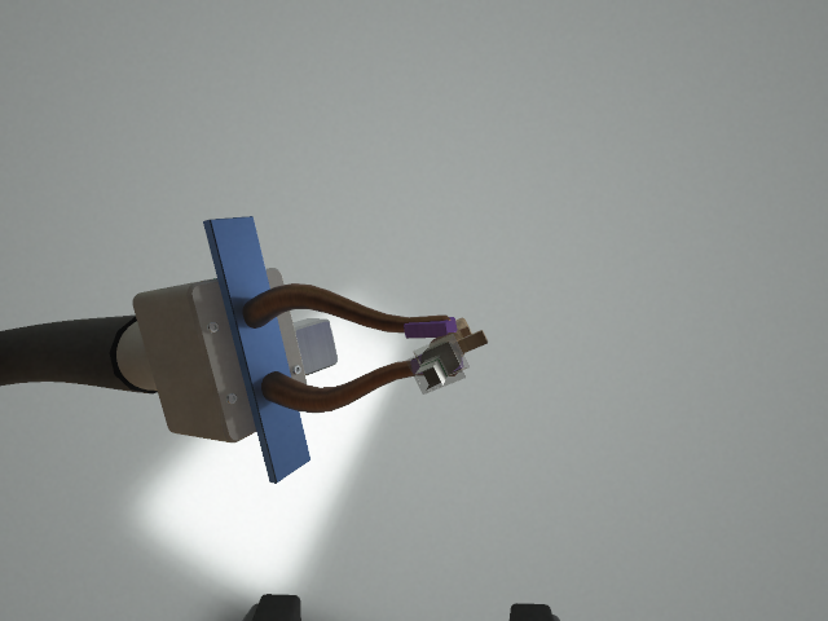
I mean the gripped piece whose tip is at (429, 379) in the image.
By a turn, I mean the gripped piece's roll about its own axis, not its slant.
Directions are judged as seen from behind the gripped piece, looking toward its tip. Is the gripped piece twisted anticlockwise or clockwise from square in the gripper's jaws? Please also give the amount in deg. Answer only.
16° clockwise
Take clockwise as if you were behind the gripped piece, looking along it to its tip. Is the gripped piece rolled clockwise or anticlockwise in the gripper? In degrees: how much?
16° clockwise
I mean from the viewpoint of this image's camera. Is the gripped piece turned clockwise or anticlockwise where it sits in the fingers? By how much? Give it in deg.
16° anticlockwise
